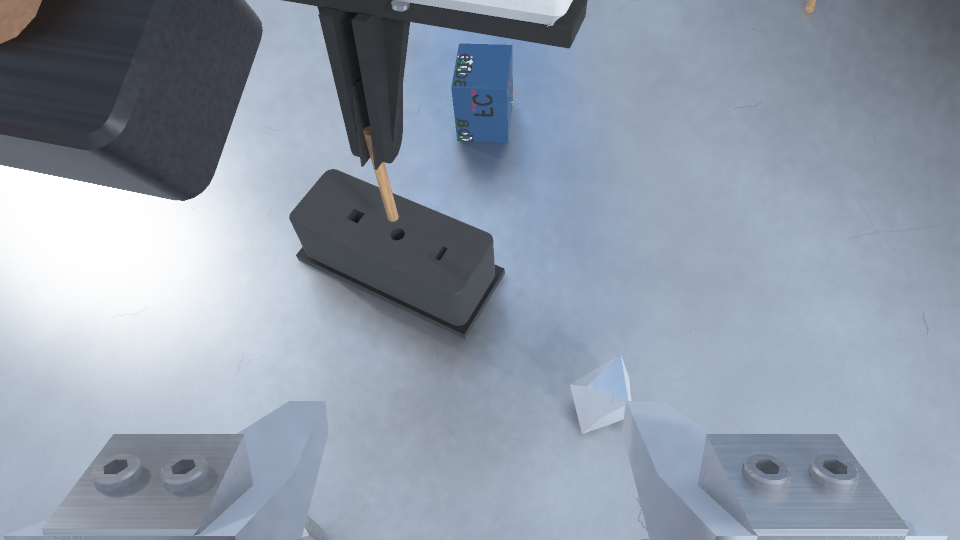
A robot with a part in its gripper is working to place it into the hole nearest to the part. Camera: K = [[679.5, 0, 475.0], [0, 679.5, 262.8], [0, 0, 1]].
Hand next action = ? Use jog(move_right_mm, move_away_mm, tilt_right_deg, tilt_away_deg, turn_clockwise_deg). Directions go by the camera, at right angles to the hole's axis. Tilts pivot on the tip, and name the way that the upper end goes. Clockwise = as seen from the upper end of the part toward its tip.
jog(0.0, 0.0, 0, 0, 0)
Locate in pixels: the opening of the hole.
(397, 234)
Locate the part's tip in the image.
(393, 217)
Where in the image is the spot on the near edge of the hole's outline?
(399, 240)
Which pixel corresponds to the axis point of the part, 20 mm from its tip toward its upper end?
(384, 185)
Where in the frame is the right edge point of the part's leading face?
(398, 215)
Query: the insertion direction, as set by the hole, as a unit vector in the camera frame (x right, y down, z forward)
[0.06, 0.54, 0.84]
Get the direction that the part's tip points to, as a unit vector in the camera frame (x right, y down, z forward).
[0.06, 0.53, 0.84]
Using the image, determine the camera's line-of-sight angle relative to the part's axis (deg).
38
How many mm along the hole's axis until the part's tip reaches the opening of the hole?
12 mm
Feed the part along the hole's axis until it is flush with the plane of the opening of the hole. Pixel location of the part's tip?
(397, 234)
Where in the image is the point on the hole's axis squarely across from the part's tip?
(393, 217)
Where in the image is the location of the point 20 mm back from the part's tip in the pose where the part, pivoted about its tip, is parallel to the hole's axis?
(384, 185)
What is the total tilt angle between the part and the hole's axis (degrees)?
0
